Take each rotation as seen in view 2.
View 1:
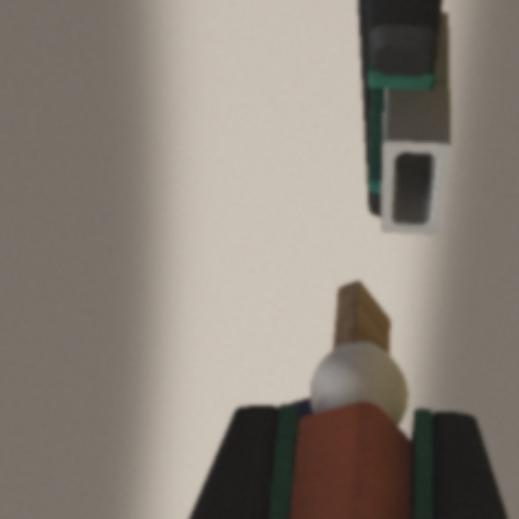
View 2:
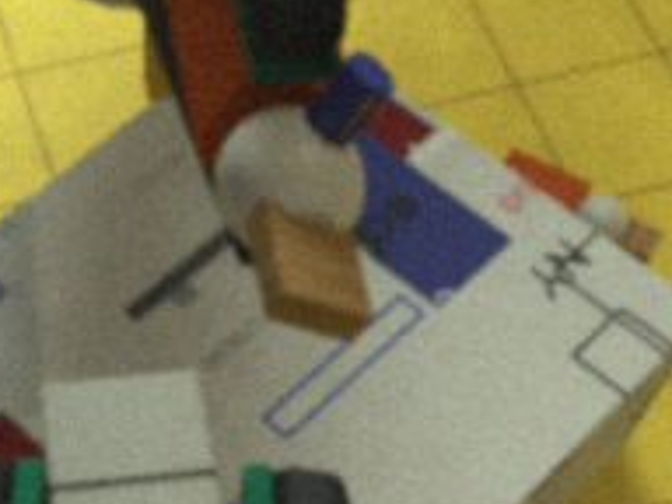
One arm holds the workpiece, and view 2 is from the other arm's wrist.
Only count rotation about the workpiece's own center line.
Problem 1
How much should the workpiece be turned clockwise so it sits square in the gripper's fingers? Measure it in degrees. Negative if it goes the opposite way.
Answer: -30

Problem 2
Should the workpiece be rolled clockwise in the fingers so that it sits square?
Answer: No
